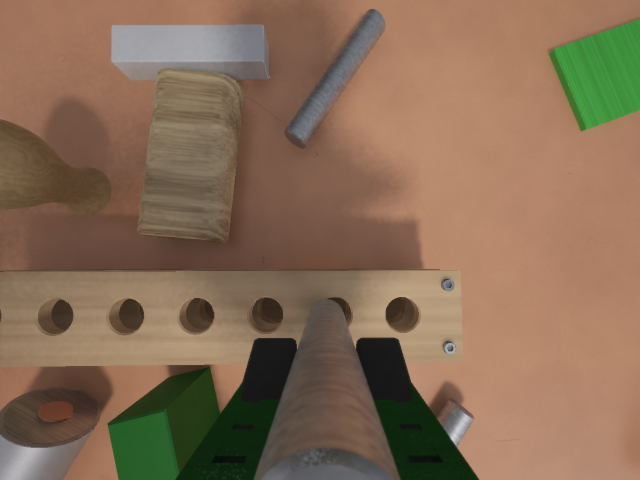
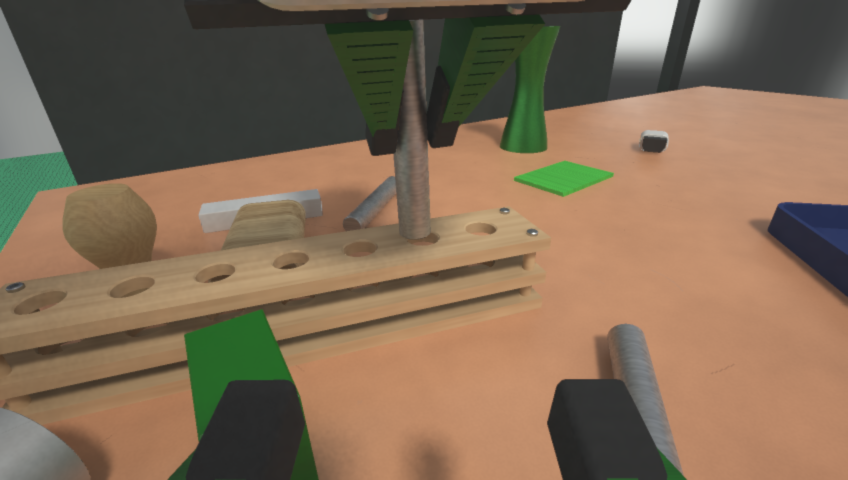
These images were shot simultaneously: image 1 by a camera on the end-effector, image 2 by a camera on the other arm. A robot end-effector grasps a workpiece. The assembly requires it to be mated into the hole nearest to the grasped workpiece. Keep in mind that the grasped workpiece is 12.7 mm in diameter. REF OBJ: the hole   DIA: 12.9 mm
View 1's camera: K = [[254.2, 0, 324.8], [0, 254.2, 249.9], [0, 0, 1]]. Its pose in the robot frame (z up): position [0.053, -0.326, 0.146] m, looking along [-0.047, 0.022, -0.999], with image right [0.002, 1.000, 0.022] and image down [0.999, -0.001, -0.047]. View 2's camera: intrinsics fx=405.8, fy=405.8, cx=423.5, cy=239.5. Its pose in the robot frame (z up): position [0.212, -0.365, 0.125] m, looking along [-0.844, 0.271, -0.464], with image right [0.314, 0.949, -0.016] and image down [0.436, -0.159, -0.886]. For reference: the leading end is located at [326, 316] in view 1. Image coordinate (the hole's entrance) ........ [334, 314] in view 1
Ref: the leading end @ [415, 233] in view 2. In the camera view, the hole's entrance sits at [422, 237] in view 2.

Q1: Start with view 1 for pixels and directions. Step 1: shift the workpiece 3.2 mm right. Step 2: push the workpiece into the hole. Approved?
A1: Yes. It's already straight, so go ahead.
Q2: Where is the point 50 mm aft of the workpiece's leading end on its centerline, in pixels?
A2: [326, 378]
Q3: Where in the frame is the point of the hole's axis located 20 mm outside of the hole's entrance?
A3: [338, 328]
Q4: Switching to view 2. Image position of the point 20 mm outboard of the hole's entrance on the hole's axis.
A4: [421, 191]
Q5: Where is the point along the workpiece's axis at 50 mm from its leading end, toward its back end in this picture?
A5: [407, 103]
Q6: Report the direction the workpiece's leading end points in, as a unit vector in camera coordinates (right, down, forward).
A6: [0.04, 0.88, 0.47]
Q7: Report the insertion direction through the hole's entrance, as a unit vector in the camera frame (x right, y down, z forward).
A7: [0.02, 0.89, 0.46]
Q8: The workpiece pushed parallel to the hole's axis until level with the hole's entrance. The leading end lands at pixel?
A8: [415, 238]
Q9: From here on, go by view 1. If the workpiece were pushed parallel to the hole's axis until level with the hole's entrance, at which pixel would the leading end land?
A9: [326, 314]
